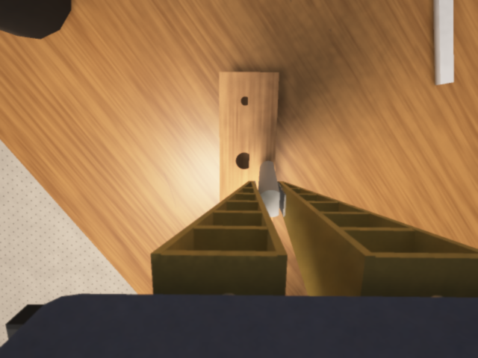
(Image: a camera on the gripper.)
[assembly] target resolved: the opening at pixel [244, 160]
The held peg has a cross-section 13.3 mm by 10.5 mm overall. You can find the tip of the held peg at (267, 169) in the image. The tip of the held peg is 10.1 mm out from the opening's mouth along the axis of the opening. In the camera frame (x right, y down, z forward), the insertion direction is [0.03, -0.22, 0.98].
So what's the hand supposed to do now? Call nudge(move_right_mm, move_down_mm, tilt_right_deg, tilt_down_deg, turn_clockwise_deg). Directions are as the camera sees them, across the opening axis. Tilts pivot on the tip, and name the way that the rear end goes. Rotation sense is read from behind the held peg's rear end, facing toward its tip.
nudge(-18.8, -4.9, 3, 0, 0)

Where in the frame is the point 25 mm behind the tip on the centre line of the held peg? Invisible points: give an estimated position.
(268, 175)

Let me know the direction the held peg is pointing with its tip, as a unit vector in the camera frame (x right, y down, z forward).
[0.08, -0.21, 0.97]

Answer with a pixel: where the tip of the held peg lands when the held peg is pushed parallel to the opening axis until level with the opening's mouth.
(267, 166)
